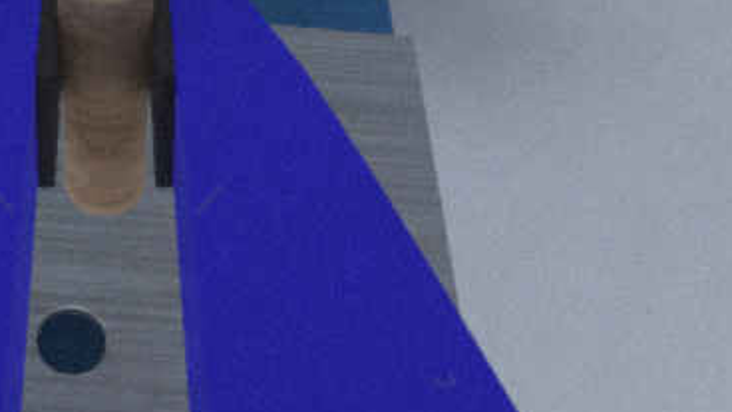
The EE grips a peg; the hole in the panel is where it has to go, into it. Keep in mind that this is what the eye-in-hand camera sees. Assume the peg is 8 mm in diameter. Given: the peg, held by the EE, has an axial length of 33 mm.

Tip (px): [105, 180]
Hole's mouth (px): [71, 339]
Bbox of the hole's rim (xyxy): [36, 307, 106, 373]
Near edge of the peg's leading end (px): [98, 215]
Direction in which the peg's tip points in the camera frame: [0.00, 0.66, 0.75]
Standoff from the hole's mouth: 35.0 mm
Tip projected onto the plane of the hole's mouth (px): [71, 343]

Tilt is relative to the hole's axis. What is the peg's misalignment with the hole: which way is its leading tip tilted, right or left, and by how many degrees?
Right, 6 degrees

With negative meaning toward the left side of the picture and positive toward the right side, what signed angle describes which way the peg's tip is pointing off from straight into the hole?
+6°

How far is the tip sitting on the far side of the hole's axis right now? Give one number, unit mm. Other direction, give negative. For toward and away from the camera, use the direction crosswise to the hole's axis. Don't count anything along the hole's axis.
-0.4

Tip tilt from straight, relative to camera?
2° away from the camera.
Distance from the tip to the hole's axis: 0.4 mm
